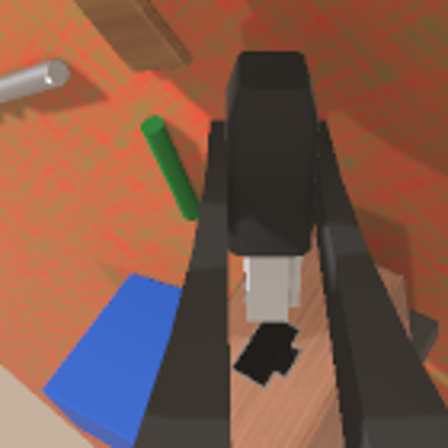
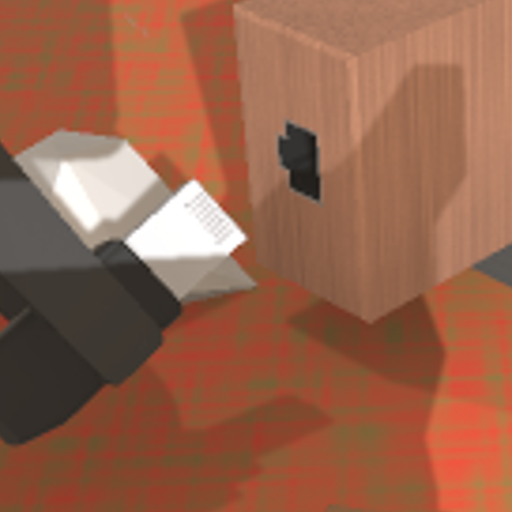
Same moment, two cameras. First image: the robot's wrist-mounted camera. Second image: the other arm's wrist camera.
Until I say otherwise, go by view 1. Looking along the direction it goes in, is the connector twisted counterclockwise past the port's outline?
Yes.
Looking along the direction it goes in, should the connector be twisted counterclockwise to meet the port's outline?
No.
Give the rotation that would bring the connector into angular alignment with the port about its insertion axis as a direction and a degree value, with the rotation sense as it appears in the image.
clockwise 36 deg
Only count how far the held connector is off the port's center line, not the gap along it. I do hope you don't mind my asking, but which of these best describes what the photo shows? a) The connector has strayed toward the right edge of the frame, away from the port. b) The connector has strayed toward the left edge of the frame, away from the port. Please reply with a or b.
a
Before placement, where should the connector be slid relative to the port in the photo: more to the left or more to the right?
It should be slid more to the left.
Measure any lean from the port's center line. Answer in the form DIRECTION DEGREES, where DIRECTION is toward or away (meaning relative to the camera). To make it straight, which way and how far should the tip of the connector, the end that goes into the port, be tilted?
away 13
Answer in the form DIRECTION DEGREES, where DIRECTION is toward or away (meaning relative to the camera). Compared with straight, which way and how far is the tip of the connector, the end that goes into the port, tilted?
toward 13
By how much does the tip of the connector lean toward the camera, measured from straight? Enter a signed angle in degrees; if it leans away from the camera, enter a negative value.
13°
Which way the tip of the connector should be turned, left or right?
It should be turned to the right.
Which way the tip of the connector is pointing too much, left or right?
It points too much to the left.
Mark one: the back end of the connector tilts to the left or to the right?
right
